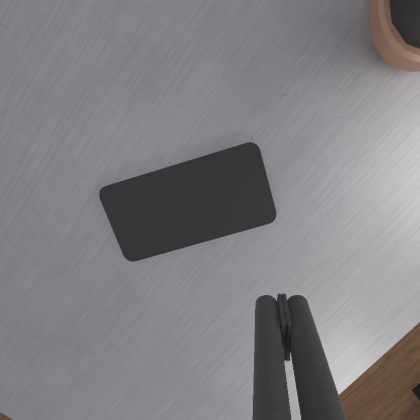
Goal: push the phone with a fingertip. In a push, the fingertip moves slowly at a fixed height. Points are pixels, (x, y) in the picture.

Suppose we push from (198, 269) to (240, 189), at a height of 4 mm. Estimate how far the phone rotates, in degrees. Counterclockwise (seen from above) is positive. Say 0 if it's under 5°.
27
